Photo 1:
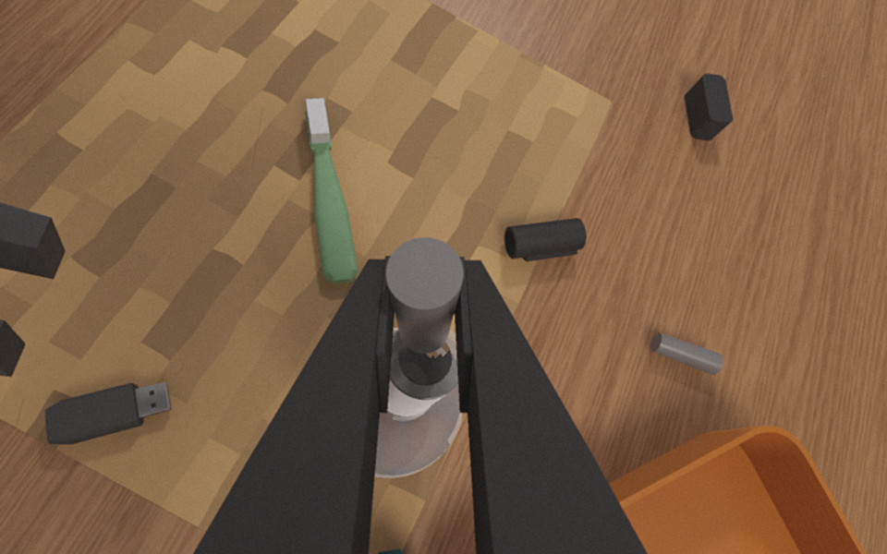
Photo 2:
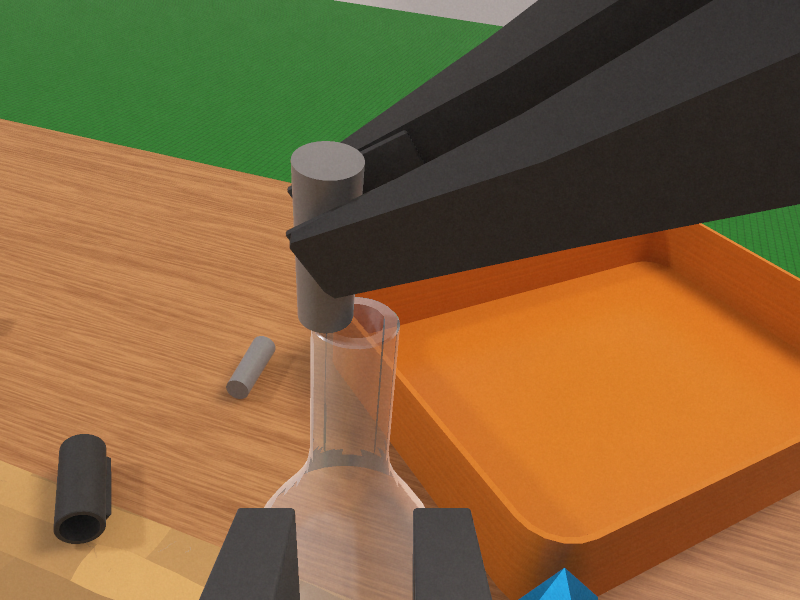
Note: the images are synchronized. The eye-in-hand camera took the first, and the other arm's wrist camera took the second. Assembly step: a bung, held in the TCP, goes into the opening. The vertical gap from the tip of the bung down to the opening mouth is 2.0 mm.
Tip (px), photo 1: (424, 328)
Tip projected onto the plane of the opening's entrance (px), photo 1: (422, 331)
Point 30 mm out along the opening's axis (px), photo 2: (362, 179)
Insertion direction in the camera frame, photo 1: [-0.19, 0.34, 0.92]
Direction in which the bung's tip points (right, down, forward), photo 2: [-0.08, 0.74, 0.67]
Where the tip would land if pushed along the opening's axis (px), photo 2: (325, 322)
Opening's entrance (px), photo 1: (425, 358)
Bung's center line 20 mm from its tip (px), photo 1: (424, 300)
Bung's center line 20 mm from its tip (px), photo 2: (326, 230)
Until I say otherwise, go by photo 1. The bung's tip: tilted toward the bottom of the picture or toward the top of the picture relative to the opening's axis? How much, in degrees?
0 degrees
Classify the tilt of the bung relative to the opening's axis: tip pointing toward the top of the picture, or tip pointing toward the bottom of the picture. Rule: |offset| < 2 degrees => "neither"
neither
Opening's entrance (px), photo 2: (355, 320)
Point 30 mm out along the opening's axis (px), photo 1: (453, 322)
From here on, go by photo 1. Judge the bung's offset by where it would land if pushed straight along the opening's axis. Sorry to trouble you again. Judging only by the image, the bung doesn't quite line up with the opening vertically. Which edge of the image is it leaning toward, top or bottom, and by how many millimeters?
Top, 6.0 mm
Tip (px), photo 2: (325, 313)
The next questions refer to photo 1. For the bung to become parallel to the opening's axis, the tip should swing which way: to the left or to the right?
Left
